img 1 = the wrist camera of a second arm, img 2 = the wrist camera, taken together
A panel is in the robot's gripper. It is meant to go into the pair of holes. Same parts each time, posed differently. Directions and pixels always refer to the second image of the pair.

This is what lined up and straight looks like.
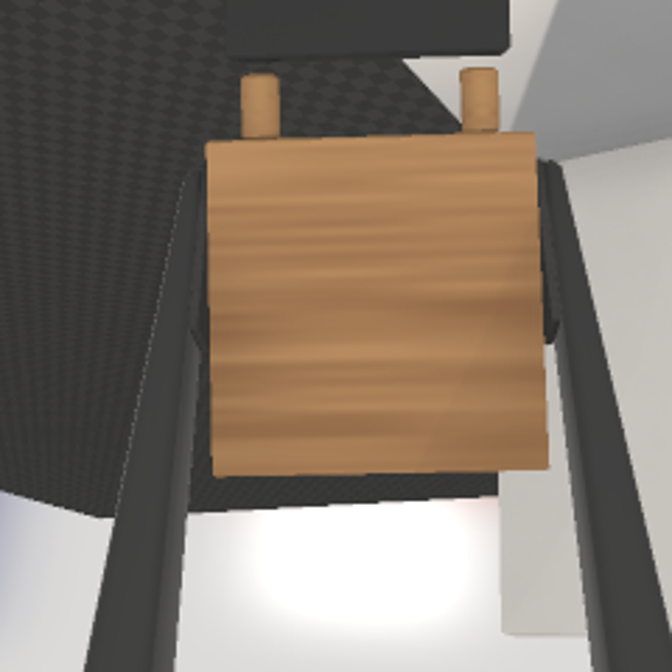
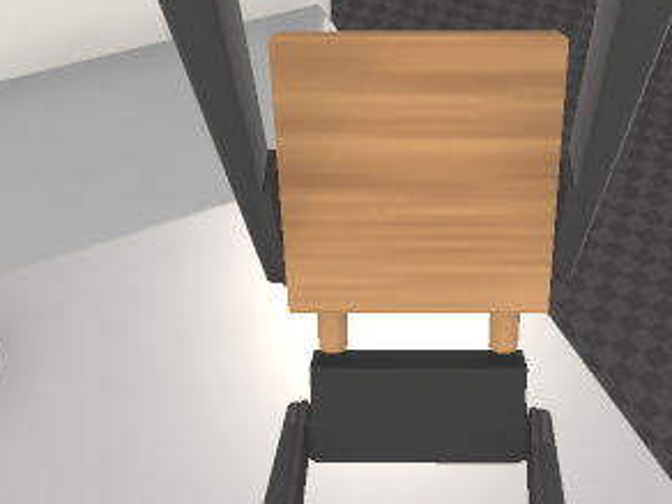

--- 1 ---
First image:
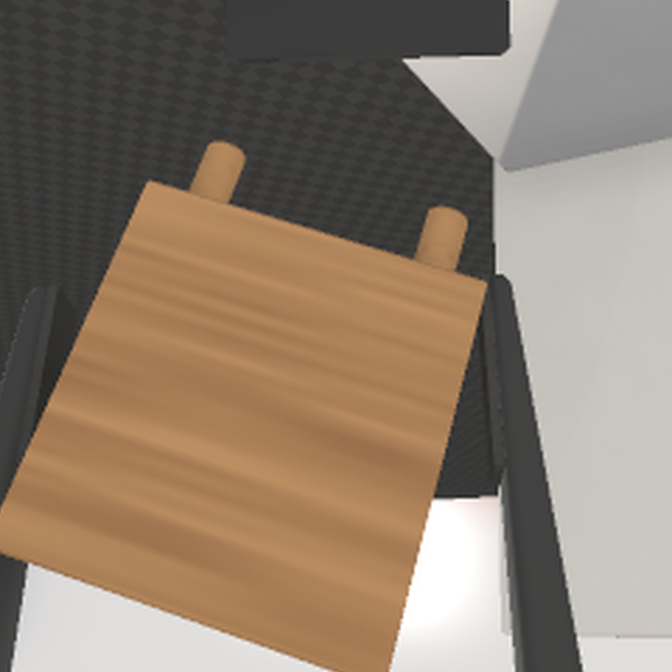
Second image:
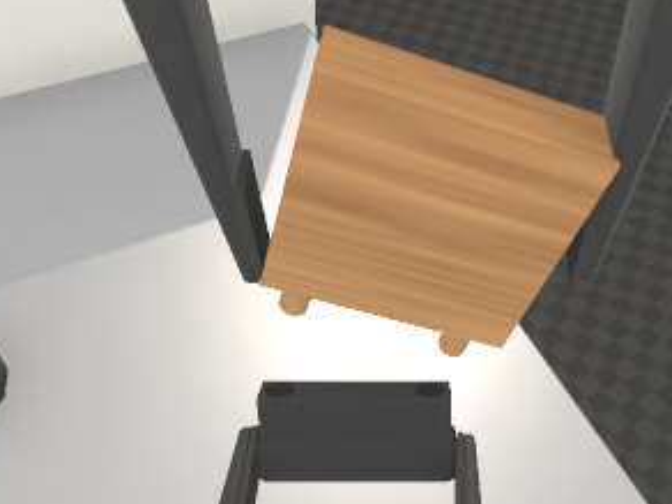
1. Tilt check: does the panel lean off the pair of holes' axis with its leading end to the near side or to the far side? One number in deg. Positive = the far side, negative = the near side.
+27

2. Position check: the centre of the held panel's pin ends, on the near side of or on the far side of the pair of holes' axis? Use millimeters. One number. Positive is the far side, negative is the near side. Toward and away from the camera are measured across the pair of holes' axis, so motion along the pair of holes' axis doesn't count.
-8

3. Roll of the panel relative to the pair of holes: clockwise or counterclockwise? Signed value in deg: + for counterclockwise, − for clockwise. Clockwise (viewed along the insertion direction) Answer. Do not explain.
0

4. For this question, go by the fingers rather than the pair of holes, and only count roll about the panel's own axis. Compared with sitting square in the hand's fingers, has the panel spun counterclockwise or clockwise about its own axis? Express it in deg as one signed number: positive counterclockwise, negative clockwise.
-4

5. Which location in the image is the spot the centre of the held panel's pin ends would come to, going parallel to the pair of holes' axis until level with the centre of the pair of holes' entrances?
(375, 406)

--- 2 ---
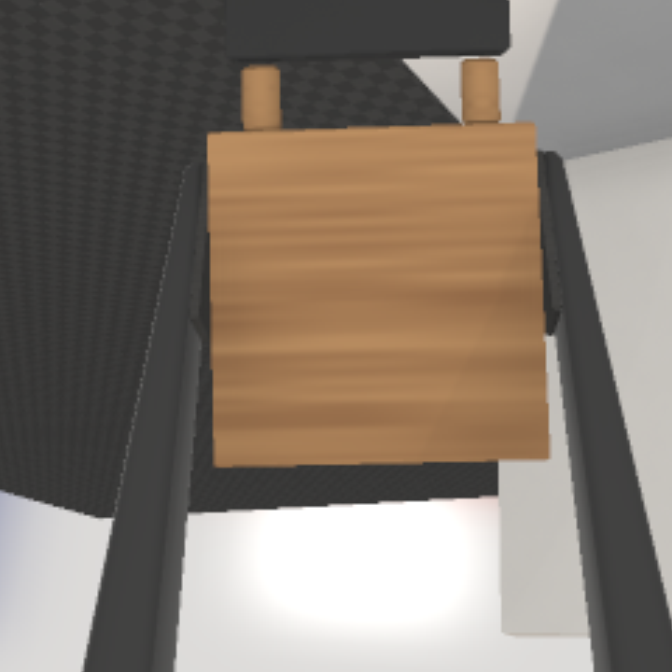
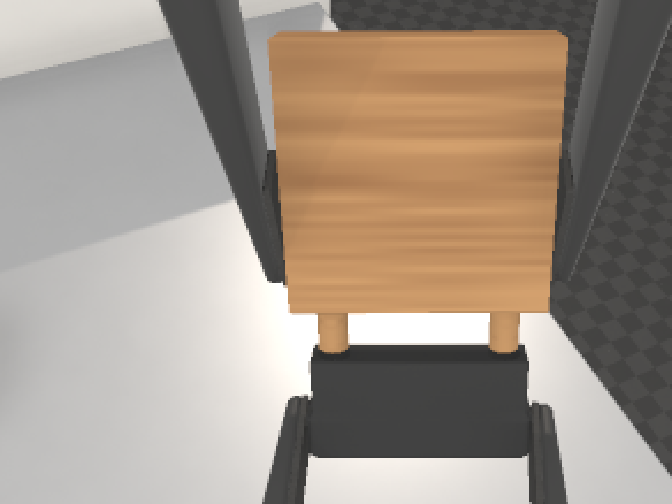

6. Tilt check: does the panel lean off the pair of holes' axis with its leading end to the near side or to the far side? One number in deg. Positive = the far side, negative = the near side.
0

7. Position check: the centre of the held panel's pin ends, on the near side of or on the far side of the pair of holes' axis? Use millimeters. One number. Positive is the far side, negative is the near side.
0

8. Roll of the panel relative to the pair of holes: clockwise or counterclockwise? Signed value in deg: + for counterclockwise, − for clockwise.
0

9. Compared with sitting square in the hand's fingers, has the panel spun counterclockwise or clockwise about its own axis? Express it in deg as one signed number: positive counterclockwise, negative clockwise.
0

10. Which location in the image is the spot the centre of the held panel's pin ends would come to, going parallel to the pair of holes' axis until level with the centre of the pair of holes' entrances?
(418, 352)
